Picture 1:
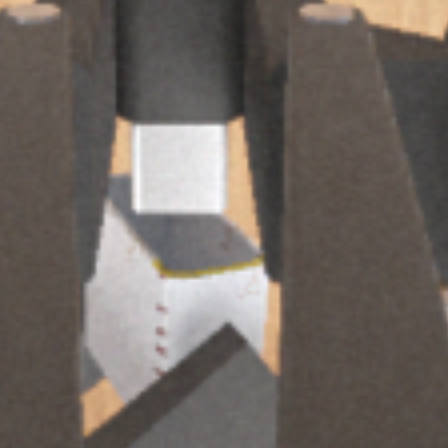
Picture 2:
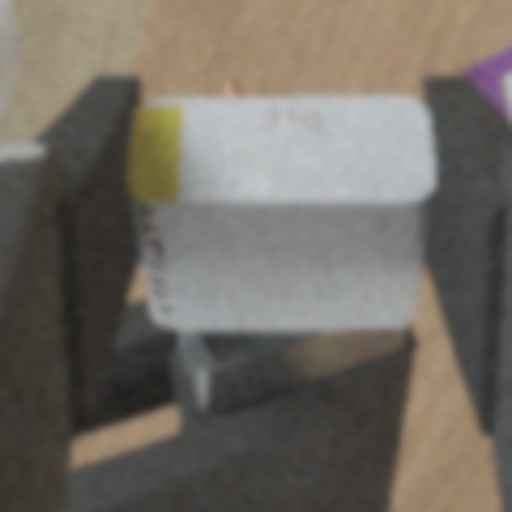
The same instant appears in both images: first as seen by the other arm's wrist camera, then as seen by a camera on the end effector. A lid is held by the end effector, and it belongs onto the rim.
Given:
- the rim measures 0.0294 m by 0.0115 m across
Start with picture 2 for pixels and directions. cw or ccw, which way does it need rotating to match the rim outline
ccw
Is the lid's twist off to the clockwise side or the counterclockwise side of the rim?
clockwise
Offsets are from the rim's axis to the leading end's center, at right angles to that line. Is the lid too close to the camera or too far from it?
Too close
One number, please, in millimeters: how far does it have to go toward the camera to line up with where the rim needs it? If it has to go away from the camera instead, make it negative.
-1.6 mm
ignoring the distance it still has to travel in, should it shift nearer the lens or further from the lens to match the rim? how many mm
further from the lens, 1.6 mm
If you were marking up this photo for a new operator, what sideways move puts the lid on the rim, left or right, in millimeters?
Right, 1.3 mm
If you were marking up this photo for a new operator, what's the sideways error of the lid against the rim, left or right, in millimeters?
Left, 1.3 mm
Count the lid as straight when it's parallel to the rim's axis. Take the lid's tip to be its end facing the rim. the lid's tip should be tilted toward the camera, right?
yes
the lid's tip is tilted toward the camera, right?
no
